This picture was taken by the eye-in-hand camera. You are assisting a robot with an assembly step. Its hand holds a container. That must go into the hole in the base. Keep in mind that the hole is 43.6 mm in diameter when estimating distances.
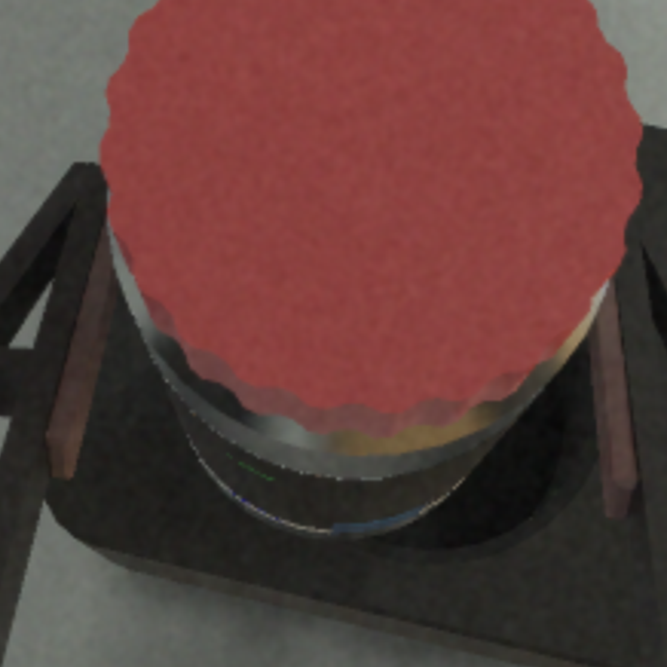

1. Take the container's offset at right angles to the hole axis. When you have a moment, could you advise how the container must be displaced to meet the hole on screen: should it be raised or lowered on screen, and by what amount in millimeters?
Raised, 2.2 mm

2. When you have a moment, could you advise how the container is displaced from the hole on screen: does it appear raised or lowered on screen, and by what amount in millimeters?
Lowered, 2.2 mm

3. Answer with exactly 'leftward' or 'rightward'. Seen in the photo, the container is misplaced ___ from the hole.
leftward

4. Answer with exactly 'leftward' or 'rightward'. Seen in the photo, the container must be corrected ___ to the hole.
rightward

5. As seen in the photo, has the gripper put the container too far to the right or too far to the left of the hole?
It has put it too far to the left.
